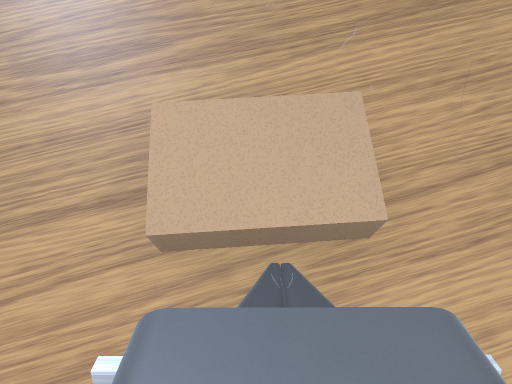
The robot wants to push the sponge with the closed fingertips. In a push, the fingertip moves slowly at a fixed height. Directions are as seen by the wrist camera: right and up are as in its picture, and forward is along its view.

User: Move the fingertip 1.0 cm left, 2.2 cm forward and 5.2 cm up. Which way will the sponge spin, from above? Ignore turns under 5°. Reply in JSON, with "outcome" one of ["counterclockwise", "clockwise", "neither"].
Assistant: {"outcome": "neither"}
